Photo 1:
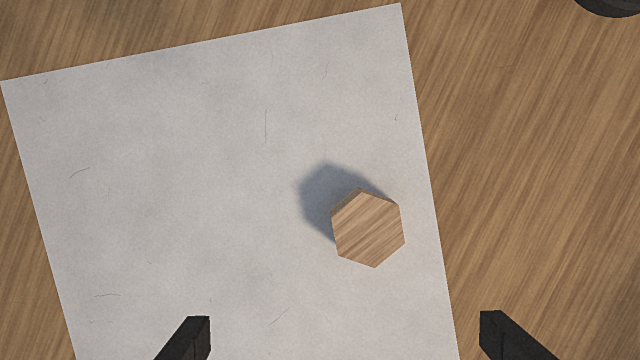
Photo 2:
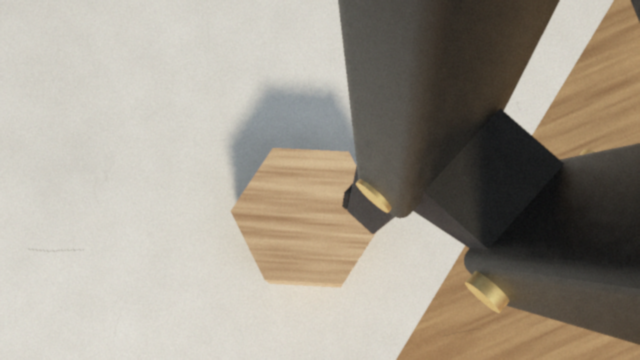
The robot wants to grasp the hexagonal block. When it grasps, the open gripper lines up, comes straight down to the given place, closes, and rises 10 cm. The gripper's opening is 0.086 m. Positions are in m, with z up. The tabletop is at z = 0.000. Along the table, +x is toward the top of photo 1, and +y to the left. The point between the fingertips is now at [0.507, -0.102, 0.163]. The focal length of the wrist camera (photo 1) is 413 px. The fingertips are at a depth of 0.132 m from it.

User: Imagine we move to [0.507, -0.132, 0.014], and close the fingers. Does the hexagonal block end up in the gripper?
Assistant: Yes
